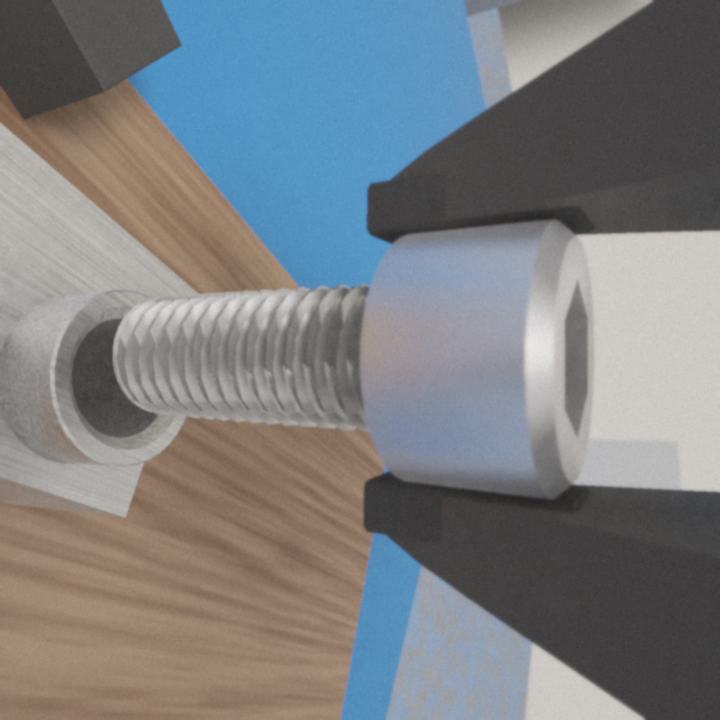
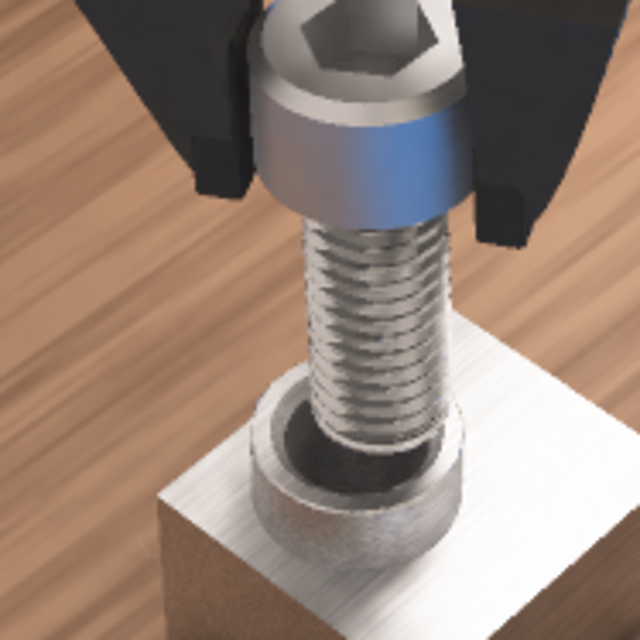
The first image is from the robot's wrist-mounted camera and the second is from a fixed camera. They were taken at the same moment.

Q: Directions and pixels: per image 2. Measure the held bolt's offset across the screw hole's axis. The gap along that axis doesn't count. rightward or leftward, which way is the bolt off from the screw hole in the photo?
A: rightward
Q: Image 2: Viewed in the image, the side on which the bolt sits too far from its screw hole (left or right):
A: Right
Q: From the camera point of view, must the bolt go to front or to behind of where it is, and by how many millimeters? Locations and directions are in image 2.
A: To behind, 1.1 mm
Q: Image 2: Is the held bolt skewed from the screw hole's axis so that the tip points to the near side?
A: yes
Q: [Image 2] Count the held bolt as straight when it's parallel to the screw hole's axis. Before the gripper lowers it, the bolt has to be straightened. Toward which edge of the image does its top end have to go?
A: Right
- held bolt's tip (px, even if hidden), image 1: (160, 355)
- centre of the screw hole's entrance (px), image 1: (132, 377)
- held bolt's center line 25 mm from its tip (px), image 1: (279, 356)
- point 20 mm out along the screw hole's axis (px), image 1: (224, 374)
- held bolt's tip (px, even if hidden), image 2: (381, 406)
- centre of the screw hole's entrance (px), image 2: (357, 429)
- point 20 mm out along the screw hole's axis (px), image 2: (357, 334)
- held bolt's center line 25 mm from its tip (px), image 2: (377, 276)
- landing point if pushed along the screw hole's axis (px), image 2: (381, 435)
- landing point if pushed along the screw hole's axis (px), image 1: (133, 356)
